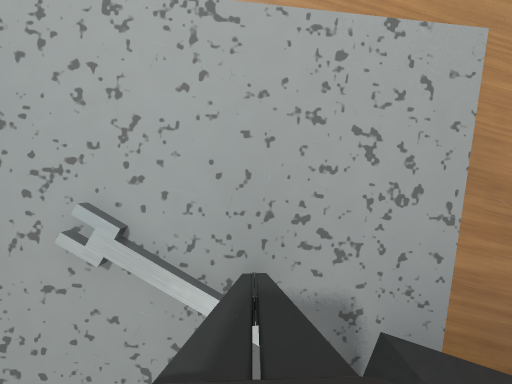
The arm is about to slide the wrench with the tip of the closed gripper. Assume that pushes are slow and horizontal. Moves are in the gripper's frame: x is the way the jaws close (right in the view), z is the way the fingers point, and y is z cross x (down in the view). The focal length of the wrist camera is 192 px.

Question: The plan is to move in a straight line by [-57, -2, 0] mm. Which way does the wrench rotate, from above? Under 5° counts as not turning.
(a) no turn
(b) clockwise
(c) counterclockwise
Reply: b

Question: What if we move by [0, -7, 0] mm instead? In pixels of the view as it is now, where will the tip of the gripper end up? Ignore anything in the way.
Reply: [254, 274]

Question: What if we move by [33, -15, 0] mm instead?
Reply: [303, 260]
